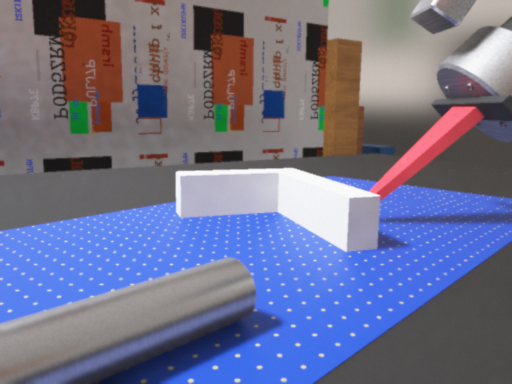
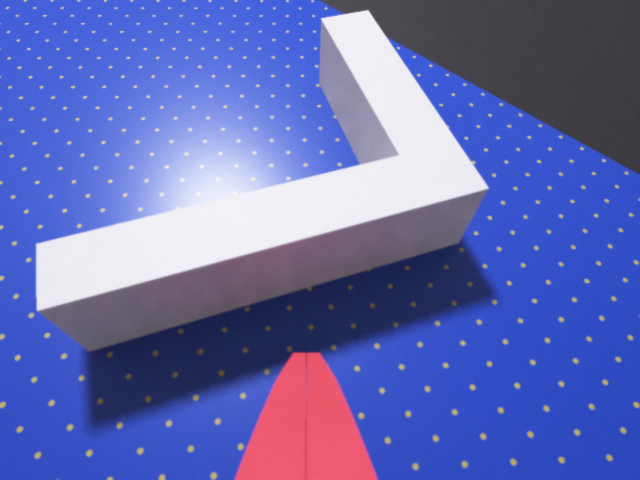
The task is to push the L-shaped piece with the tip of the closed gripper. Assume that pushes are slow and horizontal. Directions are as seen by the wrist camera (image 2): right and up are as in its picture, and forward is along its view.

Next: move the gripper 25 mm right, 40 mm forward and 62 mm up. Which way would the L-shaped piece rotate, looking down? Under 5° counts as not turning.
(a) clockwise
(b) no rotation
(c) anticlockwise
c
